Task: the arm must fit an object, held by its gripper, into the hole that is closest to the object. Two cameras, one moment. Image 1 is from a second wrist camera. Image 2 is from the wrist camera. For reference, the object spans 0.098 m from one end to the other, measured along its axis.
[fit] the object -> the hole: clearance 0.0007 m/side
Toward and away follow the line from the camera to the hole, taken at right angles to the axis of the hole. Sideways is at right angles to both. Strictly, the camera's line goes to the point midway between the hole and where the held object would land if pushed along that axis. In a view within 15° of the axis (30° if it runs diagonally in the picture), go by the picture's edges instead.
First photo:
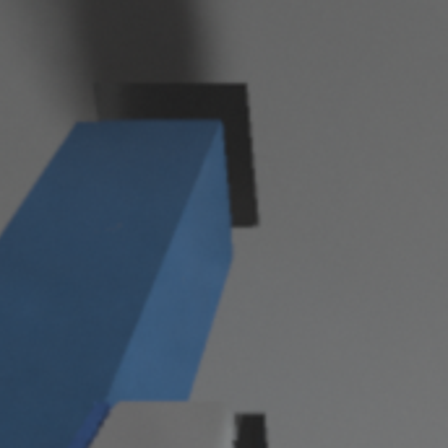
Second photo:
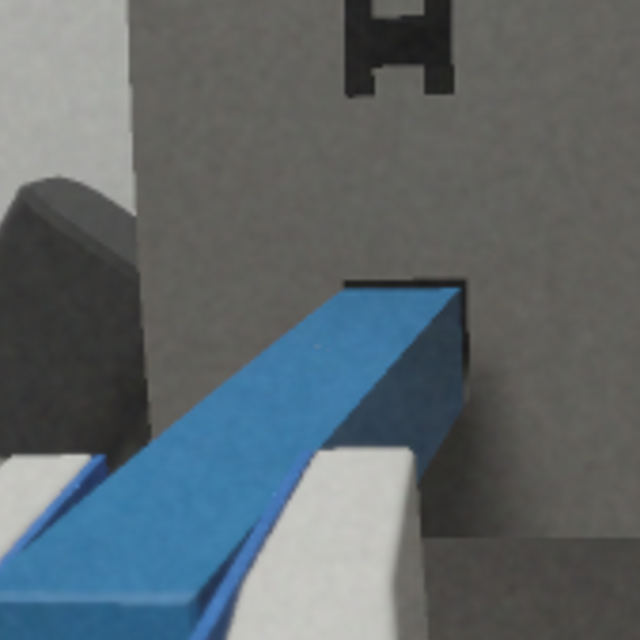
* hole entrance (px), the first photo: (178, 157)
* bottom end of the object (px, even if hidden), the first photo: (157, 189)
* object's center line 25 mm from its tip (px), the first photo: (115, 277)
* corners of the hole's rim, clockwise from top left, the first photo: (92, 83), (247, 82), (259, 227), (112, 228)
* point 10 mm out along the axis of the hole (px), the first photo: (164, 191)
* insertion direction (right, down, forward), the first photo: [-0.03, -0.55, 0.83]
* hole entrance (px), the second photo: (406, 342)
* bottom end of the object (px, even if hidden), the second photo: (403, 347)
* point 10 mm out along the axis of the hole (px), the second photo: (390, 356)
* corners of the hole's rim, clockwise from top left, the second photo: (341, 280), (467, 278), (470, 403), (347, 404)
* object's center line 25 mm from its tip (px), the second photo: (357, 399)
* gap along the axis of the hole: 8 mm
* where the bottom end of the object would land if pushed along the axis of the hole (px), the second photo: (414, 336)
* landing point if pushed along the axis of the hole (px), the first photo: (168, 163)
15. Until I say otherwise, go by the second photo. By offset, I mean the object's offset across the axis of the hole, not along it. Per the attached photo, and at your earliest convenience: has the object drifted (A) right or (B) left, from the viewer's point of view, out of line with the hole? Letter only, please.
A
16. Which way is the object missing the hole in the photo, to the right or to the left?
It's missing it to the right.
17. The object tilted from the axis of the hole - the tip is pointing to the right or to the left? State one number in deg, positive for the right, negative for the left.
0
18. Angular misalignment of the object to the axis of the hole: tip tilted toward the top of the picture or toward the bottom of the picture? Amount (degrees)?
up, 2°
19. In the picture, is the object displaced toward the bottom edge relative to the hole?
No
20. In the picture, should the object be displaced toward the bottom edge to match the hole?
Yes
